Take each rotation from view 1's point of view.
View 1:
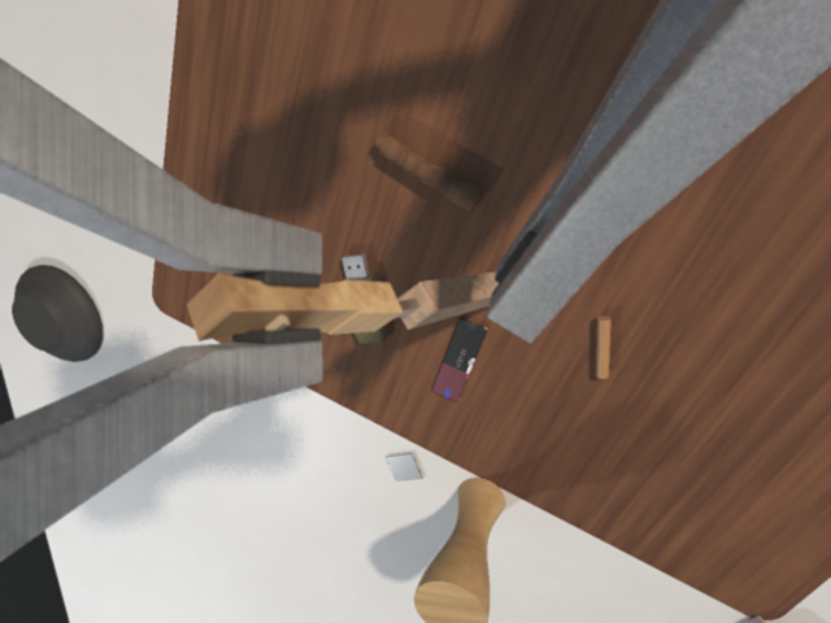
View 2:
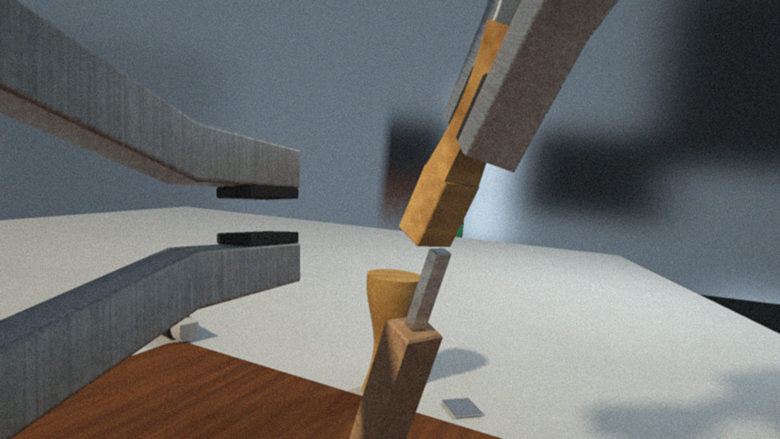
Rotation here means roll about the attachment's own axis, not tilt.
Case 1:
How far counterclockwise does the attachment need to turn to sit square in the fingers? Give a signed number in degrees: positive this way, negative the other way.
-29
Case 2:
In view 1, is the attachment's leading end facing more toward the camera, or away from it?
Away
